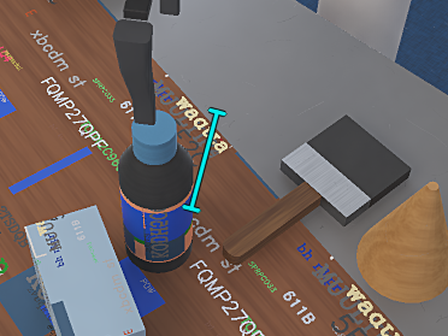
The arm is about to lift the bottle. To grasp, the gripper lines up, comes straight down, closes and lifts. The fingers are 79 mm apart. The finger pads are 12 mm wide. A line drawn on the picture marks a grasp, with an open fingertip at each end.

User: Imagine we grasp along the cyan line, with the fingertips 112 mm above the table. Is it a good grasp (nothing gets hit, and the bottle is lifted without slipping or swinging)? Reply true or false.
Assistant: false
